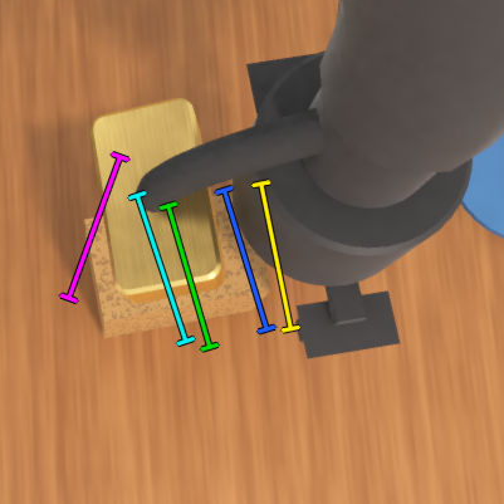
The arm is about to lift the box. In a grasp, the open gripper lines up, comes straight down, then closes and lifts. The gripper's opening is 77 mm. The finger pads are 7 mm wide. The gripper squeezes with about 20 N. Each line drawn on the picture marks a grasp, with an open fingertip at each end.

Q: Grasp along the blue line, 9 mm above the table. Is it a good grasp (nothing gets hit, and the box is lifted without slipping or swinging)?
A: Yes.
